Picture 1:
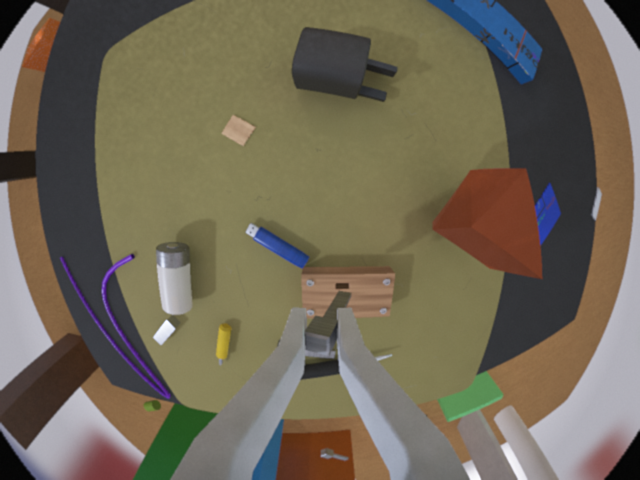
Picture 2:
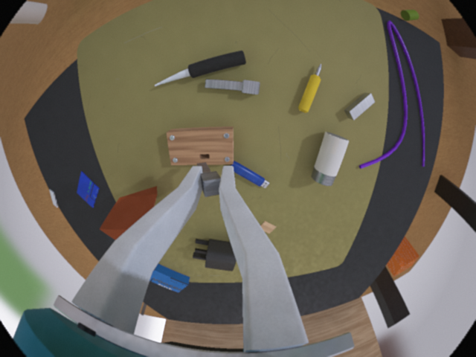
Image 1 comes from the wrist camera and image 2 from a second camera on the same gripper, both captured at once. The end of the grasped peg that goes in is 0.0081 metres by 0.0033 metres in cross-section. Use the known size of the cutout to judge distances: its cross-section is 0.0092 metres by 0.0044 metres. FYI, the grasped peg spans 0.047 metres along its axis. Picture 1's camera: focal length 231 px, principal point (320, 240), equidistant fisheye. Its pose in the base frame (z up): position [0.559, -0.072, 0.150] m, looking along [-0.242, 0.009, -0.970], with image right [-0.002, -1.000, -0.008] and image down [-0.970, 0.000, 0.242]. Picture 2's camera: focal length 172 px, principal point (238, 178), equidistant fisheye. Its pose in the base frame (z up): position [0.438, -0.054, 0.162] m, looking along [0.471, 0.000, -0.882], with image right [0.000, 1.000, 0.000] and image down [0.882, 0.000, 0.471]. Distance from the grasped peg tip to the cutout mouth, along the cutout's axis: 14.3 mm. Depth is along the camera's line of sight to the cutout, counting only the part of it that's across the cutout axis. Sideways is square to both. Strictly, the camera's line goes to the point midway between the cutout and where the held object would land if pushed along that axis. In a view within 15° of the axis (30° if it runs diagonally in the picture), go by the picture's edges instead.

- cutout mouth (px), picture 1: (342, 286)
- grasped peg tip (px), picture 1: (344, 293)
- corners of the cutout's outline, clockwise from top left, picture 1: (335, 283), (349, 283), (349, 289), (335, 289)
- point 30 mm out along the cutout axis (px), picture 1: (347, 310)
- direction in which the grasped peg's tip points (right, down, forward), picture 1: [0.35, -0.28, 0.89]
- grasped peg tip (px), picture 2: (201, 164)
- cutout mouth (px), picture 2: (204, 156)
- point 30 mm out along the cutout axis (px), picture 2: (197, 170)
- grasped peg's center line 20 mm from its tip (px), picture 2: (205, 172)
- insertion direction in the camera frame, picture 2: [0.00, -0.47, 0.88]
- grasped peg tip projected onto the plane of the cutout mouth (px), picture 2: (204, 158)
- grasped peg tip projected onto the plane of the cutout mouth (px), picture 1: (342, 283)
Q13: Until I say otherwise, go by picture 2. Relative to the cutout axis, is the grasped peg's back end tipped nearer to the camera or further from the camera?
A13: nearer
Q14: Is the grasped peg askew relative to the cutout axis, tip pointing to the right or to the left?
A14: left
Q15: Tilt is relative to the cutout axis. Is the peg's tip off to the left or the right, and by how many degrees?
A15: The left, 16°
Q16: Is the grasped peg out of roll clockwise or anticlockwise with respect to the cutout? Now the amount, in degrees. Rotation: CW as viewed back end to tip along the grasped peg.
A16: 0 degrees
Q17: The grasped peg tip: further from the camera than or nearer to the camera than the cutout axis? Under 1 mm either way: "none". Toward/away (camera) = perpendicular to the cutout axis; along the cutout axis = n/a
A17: further
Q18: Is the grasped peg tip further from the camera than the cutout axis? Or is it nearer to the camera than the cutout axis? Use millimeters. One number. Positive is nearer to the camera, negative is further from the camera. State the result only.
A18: -1.7
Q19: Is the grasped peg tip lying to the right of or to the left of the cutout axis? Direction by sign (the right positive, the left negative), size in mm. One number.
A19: 0.8
